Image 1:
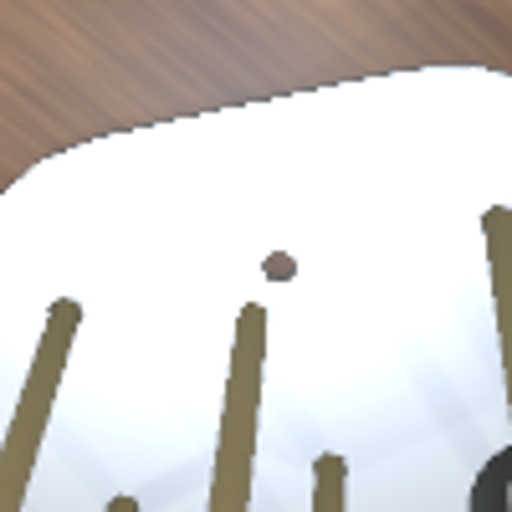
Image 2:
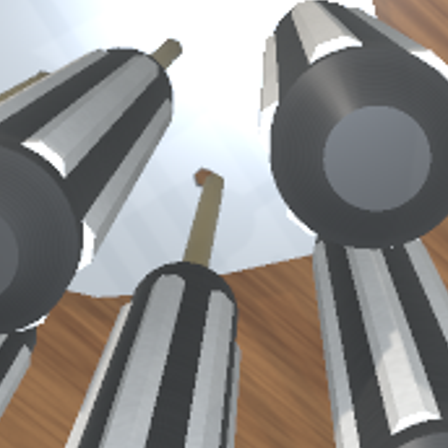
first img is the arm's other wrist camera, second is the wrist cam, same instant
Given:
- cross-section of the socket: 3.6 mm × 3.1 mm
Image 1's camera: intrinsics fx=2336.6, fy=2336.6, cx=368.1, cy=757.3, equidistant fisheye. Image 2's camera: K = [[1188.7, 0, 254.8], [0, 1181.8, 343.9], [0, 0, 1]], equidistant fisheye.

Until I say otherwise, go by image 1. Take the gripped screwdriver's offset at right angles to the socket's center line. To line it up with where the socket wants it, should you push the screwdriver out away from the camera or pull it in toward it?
Pull in

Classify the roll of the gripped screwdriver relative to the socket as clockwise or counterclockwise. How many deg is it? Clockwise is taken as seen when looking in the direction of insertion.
Hard to tell from this view: somewhere between 20.0° clockwise and 13.0° counterclockwise. I'd look again from closer, or from another side.

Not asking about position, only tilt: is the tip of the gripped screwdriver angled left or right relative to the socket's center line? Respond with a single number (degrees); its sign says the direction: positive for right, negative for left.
0.0
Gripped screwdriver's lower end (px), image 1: x=253, y=315
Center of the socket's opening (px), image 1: x=279, y=267
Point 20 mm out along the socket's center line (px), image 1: x=272, y=337
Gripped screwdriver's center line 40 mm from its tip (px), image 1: x=231, y=485
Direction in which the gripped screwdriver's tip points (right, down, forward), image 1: [0.00, -0.52, 0.86]
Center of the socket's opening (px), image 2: x=204, y=178
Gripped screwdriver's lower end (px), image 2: x=214, y=182
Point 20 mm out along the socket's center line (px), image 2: x=197, y=203
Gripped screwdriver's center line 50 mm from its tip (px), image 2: x=196, y=261
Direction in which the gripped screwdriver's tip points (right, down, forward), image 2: [0.01, -0.32, 0.95]
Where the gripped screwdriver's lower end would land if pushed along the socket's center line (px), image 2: x=217, y=170
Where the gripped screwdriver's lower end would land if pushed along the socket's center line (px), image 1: x=257, y=279

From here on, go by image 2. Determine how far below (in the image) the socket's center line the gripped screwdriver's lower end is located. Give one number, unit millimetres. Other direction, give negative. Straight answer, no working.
-1
